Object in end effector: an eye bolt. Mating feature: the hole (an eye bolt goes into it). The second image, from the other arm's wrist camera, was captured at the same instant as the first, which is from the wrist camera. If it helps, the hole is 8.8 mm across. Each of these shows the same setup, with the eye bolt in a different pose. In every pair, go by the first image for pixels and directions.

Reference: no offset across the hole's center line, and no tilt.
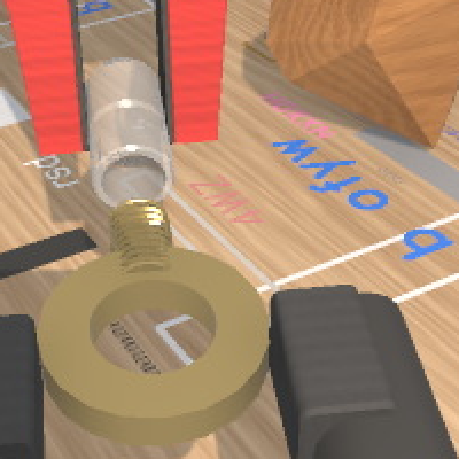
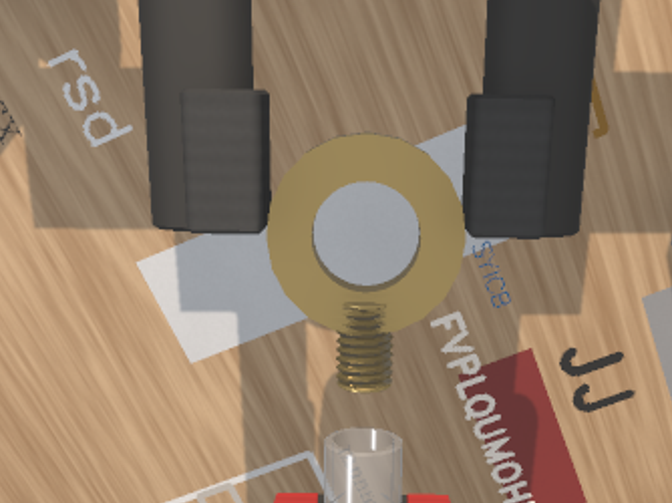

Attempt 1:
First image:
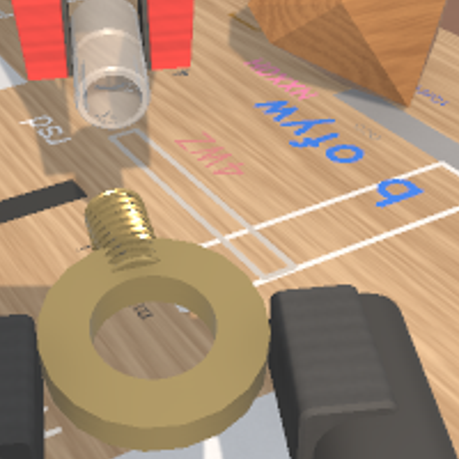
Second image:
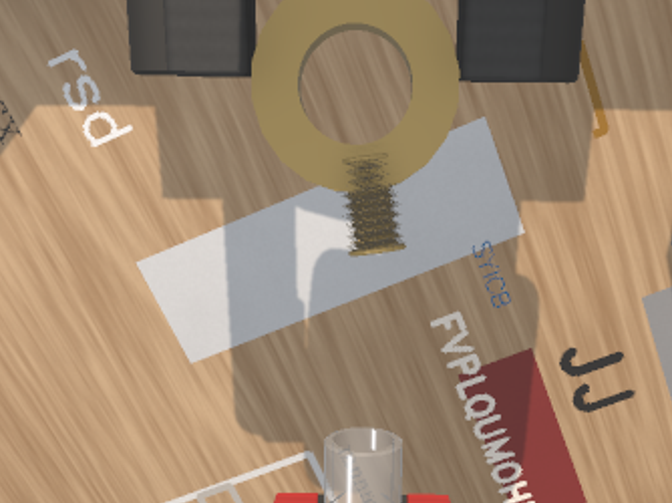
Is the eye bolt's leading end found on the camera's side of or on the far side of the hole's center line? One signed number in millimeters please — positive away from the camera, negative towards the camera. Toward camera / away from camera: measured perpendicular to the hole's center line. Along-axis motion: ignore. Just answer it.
-2
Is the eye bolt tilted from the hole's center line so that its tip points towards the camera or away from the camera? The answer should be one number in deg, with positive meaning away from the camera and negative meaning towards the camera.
-7

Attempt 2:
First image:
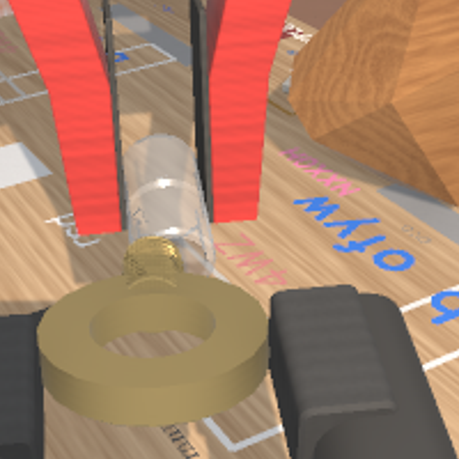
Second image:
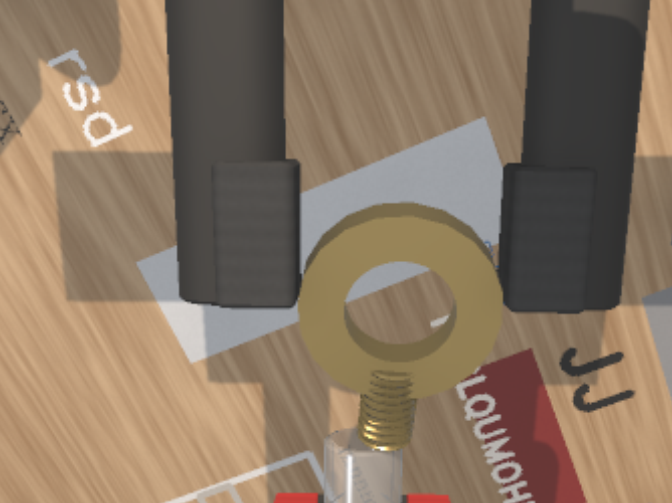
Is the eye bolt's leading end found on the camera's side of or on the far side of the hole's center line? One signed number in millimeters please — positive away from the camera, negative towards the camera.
-2
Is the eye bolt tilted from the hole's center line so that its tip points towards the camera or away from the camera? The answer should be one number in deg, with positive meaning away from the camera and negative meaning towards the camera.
15

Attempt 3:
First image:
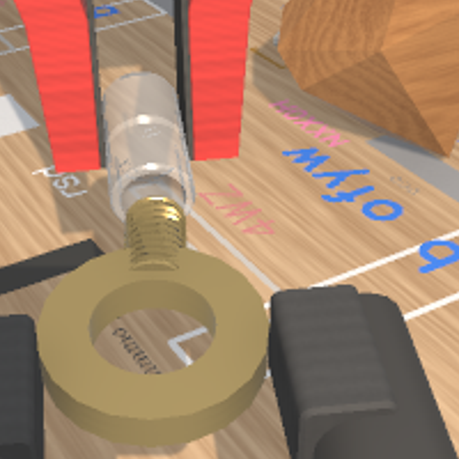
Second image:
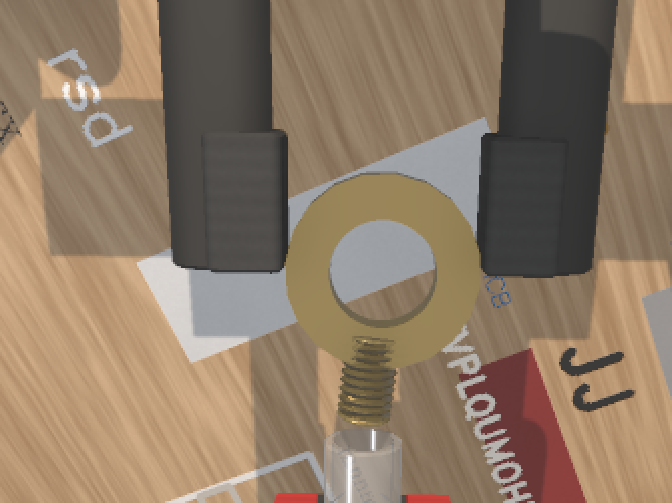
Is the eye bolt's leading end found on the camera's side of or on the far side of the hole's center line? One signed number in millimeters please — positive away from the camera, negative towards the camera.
0
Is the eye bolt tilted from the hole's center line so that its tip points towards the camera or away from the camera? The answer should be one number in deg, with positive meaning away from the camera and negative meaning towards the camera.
0

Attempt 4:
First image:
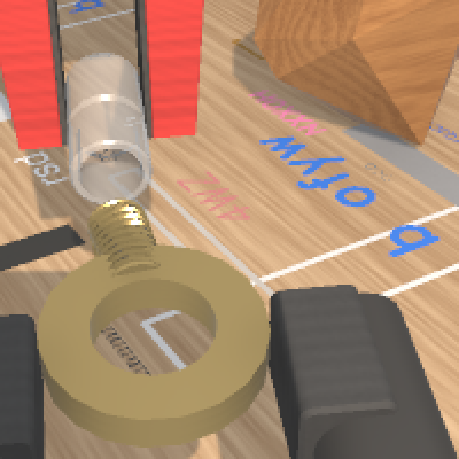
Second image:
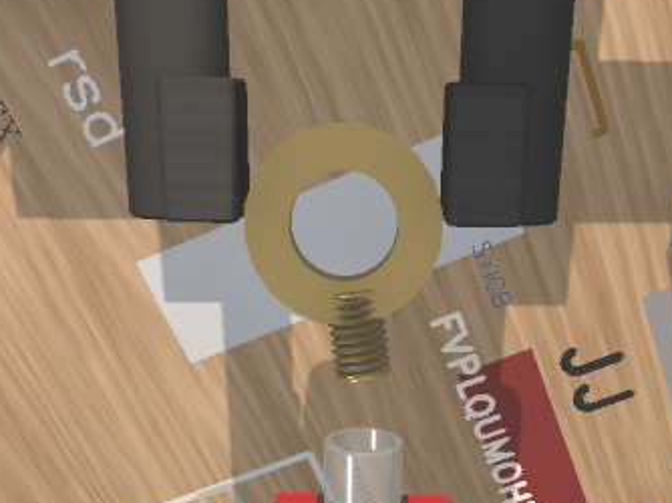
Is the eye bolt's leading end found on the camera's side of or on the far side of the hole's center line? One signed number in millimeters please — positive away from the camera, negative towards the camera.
0
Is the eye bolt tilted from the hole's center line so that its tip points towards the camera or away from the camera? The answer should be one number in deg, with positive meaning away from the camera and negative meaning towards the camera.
-1
